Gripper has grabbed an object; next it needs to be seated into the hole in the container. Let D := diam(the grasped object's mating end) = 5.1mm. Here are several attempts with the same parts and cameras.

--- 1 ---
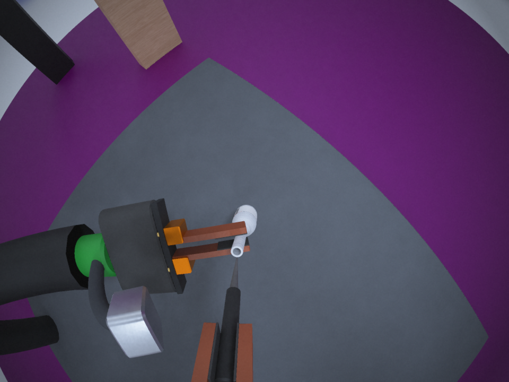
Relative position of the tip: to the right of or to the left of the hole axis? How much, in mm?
right, 1.2 mm
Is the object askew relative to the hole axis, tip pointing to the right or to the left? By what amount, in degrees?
left, 4°

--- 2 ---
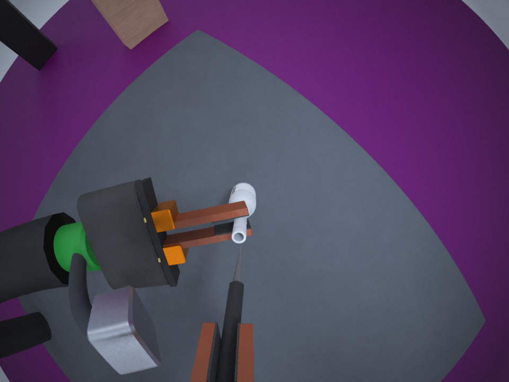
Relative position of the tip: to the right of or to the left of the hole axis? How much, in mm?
right, 2.2 mm
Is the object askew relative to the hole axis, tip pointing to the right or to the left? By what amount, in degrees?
right, 1°

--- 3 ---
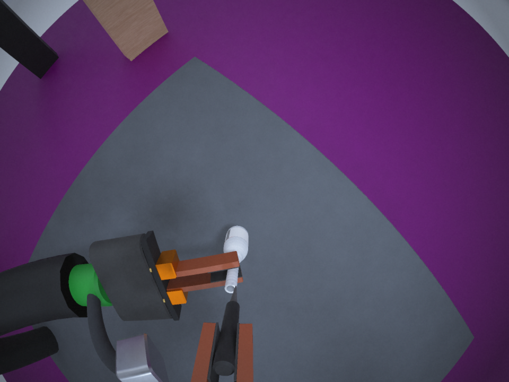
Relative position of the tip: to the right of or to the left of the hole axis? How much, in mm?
right, 3.7 mm

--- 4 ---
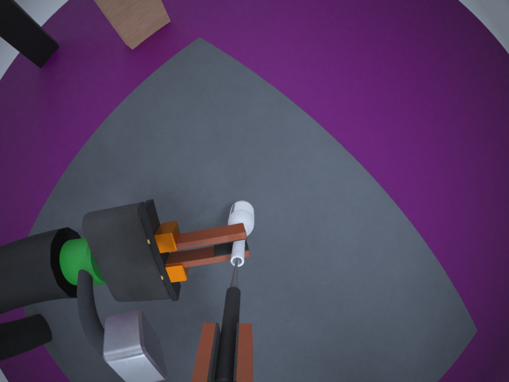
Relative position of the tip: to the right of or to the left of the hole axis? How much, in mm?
left, 0.5 mm
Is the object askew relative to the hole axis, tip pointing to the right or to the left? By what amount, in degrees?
0°

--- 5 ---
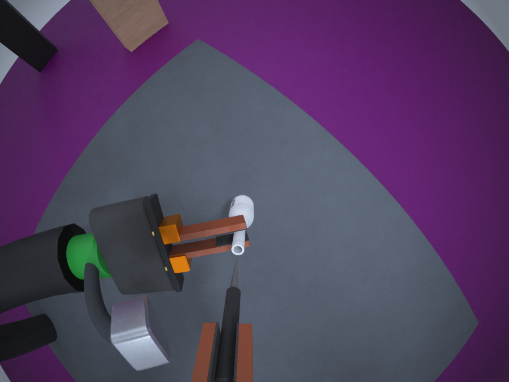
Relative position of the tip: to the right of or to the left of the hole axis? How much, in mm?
0.0 mm
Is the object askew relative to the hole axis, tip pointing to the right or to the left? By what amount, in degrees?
0°

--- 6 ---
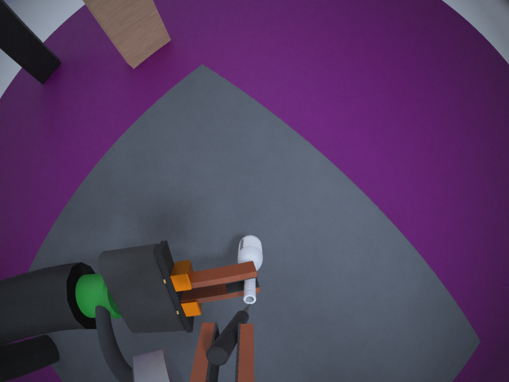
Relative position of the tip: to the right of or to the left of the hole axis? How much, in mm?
right, 0.1 mm
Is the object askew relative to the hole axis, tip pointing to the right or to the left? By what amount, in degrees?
right, 7°

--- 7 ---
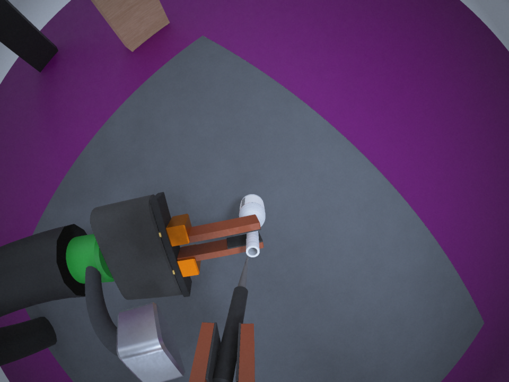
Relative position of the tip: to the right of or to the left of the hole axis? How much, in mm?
left, 3.3 mm
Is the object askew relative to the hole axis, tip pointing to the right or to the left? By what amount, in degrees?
right, 6°
